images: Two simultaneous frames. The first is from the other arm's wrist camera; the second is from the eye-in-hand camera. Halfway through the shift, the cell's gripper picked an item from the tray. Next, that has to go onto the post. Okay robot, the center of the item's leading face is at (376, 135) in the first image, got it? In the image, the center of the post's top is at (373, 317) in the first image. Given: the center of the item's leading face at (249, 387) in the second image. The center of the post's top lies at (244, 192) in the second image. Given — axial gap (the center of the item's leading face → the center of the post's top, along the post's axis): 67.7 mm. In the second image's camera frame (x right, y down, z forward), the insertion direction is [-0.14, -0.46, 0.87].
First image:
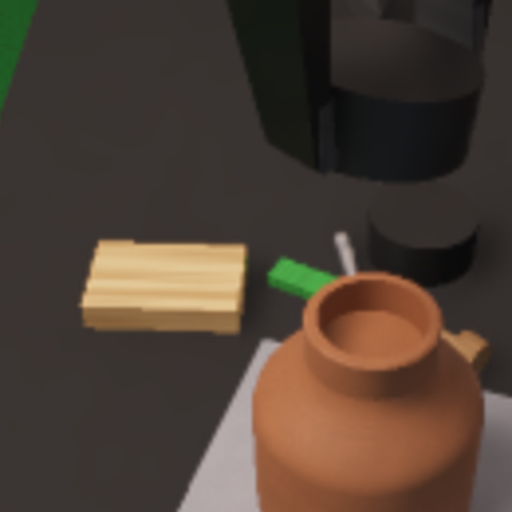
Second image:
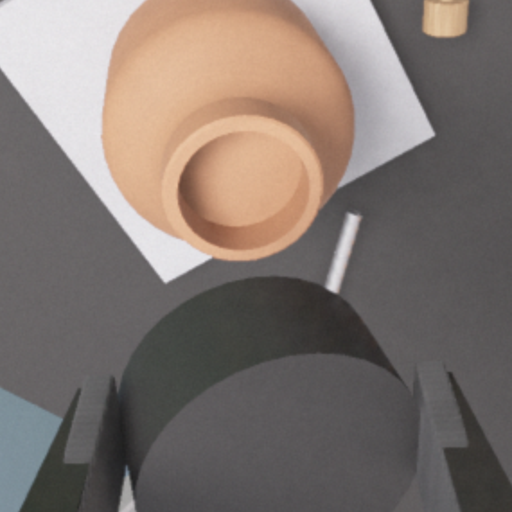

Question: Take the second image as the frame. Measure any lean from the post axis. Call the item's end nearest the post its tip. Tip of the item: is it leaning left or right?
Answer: Left.
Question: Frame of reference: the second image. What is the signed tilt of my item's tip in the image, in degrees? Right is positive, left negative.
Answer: -9°
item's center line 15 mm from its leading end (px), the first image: (386, 80)
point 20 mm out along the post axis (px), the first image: (376, 264)
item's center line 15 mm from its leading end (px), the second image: (274, 448)
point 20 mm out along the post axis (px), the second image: (253, 233)
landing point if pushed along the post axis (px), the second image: (219, 206)
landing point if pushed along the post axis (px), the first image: (366, 333)
